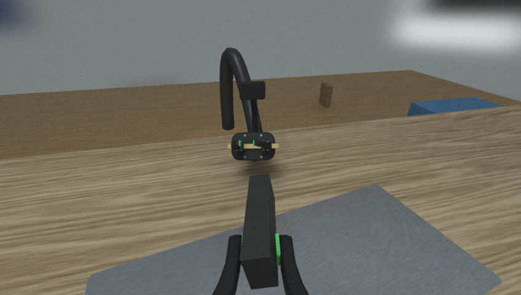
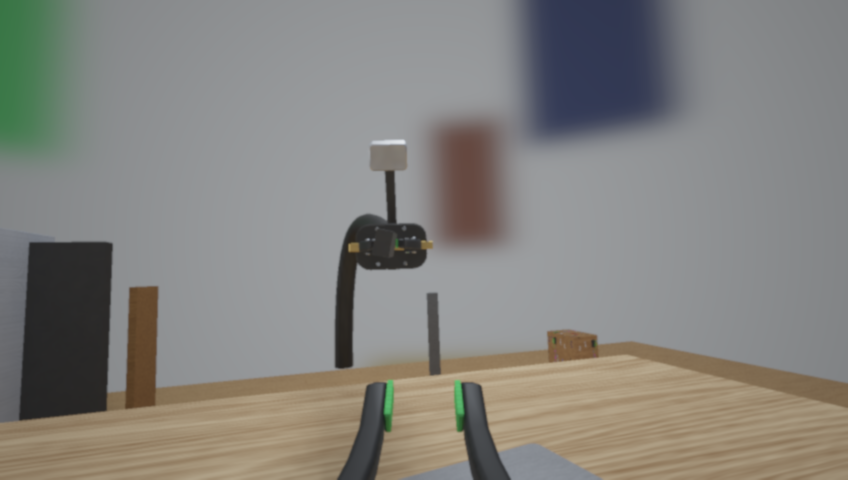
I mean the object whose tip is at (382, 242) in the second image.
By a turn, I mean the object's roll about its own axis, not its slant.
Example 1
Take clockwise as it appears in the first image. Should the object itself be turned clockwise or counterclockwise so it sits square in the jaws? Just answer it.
clockwise

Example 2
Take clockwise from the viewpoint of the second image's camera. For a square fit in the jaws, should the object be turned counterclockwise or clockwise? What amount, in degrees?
12° counterclockwise

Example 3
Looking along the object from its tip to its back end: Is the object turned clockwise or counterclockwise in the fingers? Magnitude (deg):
12° clockwise
